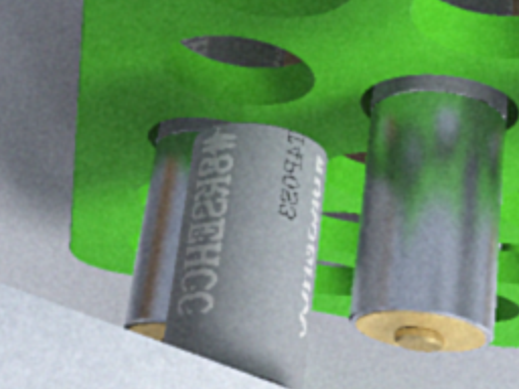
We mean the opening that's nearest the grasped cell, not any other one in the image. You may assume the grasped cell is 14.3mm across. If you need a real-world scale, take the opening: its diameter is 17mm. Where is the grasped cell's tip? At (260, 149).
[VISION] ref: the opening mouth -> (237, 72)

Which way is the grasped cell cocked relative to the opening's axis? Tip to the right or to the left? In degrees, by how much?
1° left
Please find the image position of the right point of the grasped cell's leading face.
(326, 158)
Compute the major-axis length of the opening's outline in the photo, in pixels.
154
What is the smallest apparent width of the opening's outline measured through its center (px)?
67
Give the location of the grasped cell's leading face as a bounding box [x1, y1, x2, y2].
[194, 119, 327, 176]
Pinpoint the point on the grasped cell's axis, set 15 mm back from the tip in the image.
(243, 282)
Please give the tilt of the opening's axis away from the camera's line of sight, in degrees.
64
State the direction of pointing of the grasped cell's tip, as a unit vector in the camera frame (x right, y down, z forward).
[0.17, -0.88, 0.45]
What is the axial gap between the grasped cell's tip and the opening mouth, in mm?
8.4
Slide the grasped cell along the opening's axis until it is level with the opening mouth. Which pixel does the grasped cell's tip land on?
(270, 79)
